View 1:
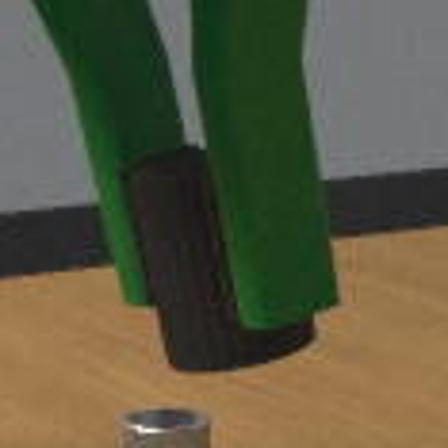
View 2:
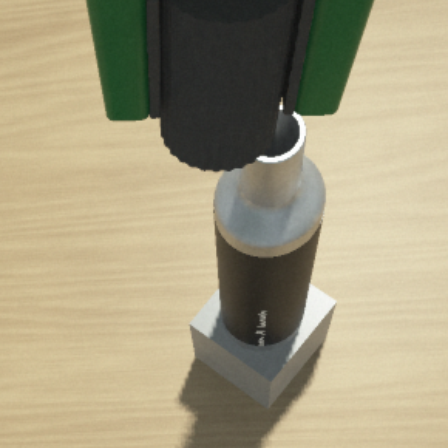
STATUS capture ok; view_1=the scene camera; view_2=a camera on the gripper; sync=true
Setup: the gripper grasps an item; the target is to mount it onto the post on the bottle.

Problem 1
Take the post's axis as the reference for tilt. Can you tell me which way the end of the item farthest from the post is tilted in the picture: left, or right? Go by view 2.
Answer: Right
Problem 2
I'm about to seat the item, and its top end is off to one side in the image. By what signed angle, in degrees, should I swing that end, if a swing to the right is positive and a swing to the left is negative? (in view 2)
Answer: -5°
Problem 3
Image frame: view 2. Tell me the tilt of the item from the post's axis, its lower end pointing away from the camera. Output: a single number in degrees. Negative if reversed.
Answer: -10
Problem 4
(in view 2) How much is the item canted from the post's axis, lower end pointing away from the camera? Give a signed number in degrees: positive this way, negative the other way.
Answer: -10
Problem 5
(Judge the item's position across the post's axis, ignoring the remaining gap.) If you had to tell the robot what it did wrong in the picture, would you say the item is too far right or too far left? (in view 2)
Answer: I'd say it's too far left.
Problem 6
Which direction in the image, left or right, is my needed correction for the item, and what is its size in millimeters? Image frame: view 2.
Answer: Right, 9.1 mm
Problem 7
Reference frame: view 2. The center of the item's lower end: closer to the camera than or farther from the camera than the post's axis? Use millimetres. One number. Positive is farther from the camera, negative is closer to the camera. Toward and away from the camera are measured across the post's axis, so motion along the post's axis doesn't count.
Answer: -5.7
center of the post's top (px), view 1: (165, 418)
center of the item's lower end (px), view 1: (242, 350)
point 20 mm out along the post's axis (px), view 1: (164, 260)
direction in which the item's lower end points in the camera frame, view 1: [0.19, 0.92, 0.34]
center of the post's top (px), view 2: (273, 133)
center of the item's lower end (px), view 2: (217, 126)
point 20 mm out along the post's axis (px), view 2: (279, 38)
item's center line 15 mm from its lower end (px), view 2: (224, 35)
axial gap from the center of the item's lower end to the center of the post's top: 10.0 mm
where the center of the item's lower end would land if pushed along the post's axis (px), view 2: (219, 166)
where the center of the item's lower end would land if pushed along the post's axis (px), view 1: (242, 429)
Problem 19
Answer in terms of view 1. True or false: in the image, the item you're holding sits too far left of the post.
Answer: False
